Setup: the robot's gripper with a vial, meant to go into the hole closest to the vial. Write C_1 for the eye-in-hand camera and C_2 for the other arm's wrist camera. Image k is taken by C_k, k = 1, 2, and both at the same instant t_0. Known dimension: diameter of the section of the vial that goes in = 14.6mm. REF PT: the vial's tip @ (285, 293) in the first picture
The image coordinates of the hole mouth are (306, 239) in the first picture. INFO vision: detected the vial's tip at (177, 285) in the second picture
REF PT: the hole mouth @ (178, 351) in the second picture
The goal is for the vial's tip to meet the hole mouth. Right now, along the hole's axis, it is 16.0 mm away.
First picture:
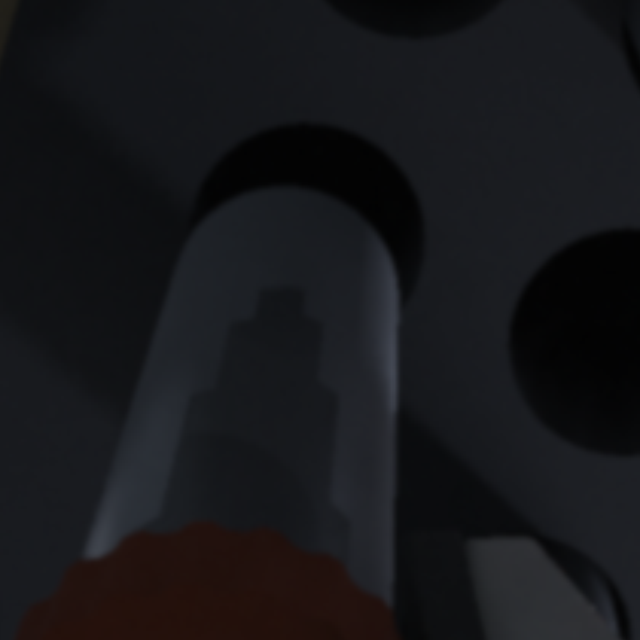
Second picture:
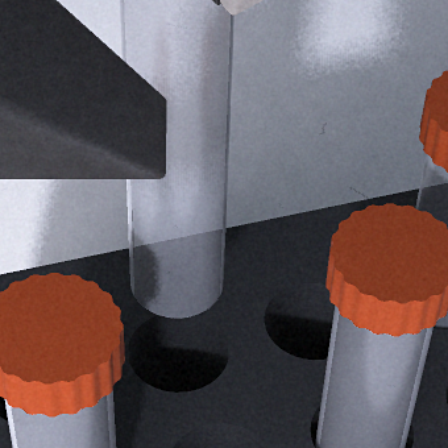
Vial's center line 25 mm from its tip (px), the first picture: (267, 402)
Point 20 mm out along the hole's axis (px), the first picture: (296, 312)
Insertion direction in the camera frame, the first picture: [0.05, -0.26, 0.96]
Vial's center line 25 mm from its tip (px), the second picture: (177, 174)
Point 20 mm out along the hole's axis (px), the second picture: (178, 273)
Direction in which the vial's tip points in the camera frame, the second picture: [-0.08, 0.60, 0.80]
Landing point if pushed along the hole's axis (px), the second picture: (176, 347)
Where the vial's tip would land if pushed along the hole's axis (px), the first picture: (294, 236)

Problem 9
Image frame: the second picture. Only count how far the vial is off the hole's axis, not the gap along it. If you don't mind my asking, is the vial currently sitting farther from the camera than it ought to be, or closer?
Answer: farther

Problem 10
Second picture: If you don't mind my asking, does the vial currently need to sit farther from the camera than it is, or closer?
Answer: closer
